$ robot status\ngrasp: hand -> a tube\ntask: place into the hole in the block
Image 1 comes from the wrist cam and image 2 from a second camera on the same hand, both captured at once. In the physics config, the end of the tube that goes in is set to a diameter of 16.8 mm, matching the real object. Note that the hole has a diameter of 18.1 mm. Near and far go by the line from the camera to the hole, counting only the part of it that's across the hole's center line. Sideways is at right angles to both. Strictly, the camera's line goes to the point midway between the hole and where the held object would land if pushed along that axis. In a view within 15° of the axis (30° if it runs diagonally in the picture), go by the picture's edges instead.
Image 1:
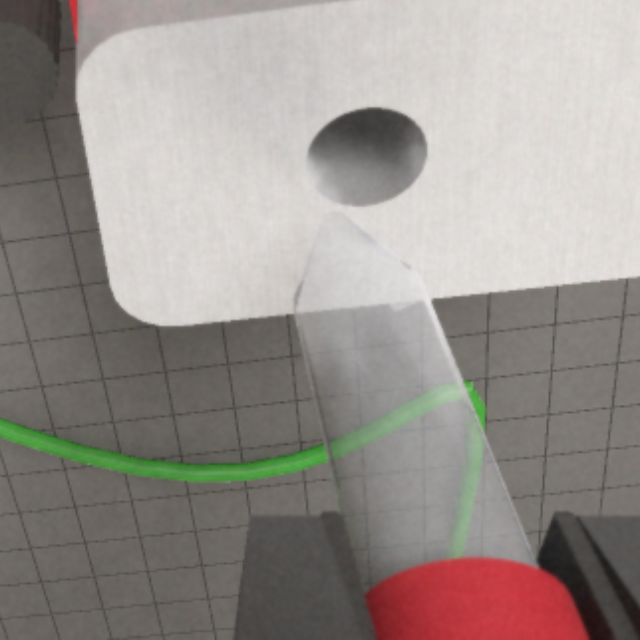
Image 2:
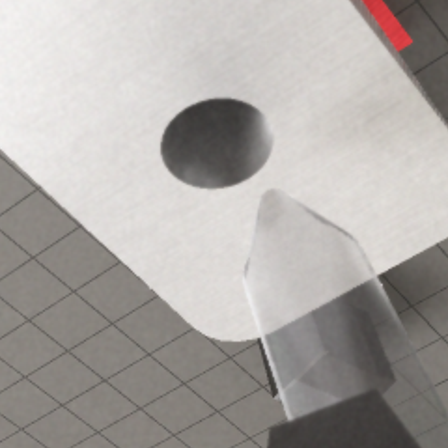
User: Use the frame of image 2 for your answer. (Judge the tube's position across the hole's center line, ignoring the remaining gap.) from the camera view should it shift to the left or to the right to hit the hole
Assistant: to the left

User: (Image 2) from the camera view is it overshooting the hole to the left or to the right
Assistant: to the right

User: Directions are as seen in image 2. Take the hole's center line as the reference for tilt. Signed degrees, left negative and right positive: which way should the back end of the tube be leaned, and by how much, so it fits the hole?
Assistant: -3°

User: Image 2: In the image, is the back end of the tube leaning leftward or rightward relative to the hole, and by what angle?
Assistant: Rightward, 3°

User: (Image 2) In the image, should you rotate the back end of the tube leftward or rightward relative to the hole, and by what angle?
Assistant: Leftward, 3°

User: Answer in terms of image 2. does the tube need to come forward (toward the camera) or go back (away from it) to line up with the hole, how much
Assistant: forward, 5.5 mm

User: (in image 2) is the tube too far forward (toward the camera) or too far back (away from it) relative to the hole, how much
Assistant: too far back, 5.5 mm

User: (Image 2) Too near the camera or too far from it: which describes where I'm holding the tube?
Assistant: Too far from it.
